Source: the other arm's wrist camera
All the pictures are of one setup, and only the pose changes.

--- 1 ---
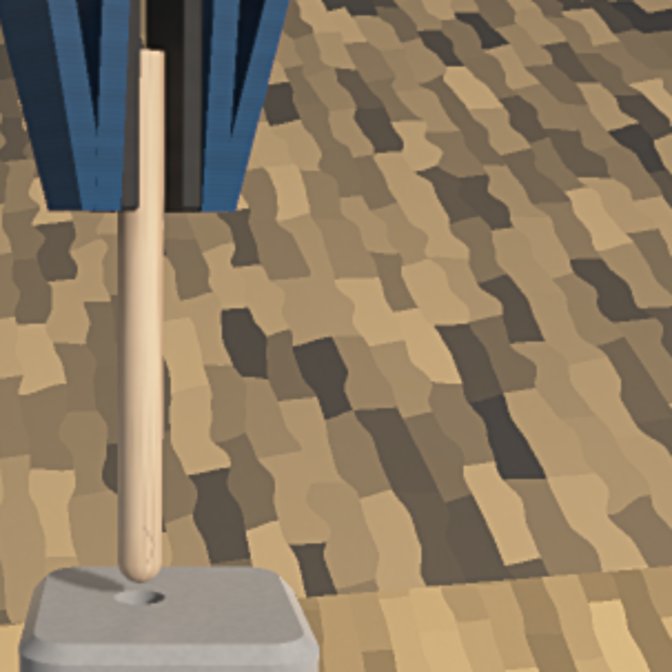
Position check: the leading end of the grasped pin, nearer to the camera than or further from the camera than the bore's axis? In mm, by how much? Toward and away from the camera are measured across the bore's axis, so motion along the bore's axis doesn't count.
0.0 mm
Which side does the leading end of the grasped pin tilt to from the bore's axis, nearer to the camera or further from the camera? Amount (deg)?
0°
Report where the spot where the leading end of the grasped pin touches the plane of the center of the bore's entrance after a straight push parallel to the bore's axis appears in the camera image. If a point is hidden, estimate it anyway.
x=139, y=597

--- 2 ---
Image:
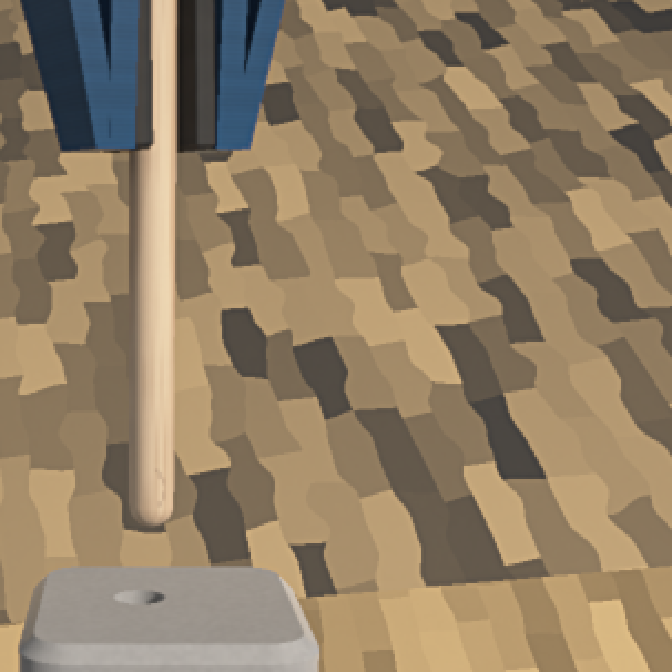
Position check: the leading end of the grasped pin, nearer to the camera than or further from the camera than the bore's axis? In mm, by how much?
0.7 mm further
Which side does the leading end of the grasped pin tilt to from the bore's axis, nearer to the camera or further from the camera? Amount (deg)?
0°
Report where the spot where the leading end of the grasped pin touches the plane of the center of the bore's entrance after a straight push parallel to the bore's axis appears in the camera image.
x=150, y=595

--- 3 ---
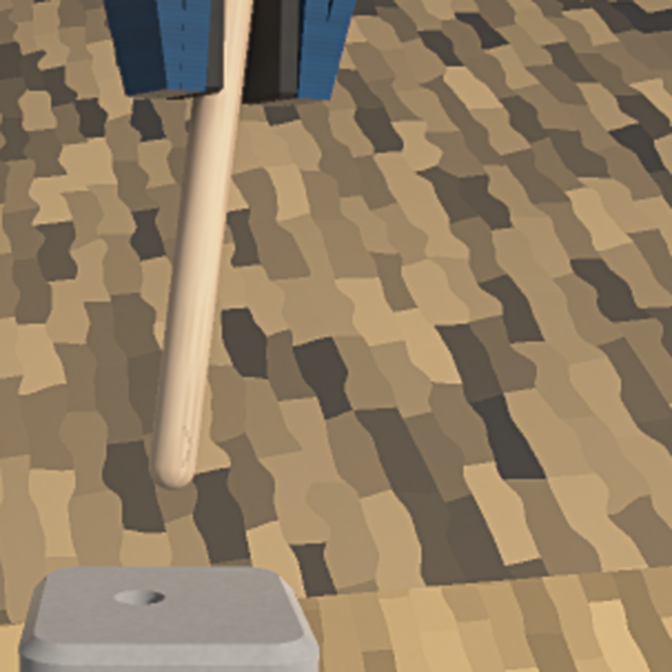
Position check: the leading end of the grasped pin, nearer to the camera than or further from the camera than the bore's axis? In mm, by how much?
5.7 mm nearer
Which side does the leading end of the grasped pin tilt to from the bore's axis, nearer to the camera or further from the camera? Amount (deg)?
7° nearer
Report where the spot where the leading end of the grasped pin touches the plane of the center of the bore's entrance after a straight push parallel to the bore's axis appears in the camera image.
x=168, y=614

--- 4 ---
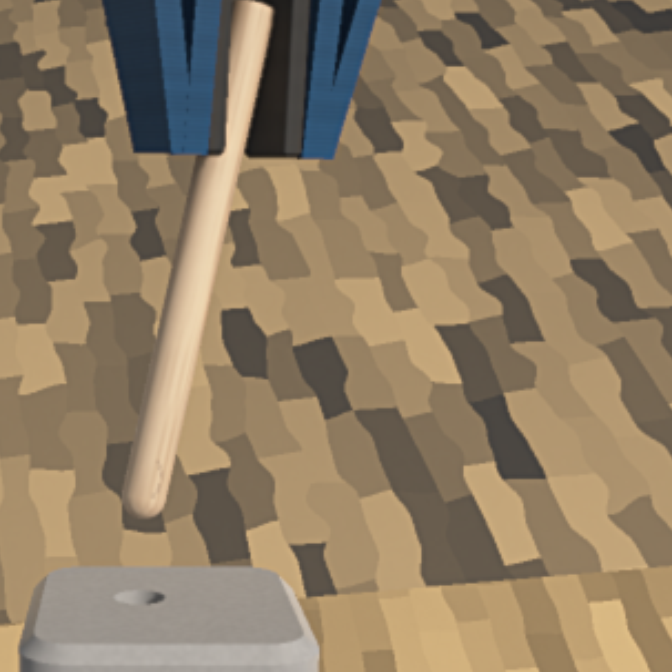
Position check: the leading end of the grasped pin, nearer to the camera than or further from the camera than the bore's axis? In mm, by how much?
0.3 mm further
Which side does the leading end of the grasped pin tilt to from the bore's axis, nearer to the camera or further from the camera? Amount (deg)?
7° nearer
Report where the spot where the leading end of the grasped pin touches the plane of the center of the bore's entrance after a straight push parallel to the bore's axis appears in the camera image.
x=138, y=596

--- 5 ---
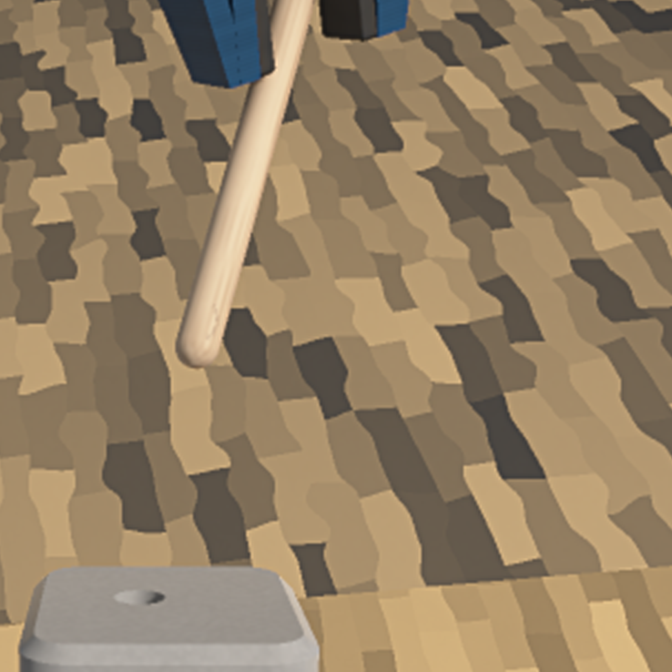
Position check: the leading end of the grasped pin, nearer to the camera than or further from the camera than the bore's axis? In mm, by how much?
3.7 mm further
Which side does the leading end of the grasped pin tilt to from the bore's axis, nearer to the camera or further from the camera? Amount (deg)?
28° nearer
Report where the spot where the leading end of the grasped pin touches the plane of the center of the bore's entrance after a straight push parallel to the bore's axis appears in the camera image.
x=189, y=587
